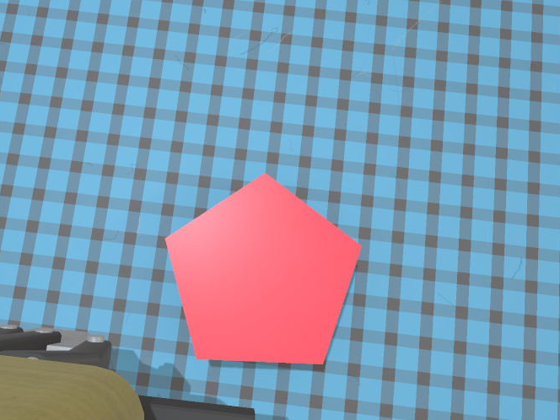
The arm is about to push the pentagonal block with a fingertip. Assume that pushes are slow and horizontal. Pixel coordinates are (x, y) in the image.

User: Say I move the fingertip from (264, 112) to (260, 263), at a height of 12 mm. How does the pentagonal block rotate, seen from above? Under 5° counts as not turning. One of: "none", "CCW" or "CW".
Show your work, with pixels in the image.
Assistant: In the image, it goes mostly down.
The center of mass is at (260, 275).
The push's line passes through the center of mass.
Pushing down, through the center of mass, slides it with almost no turn.
Answer: none
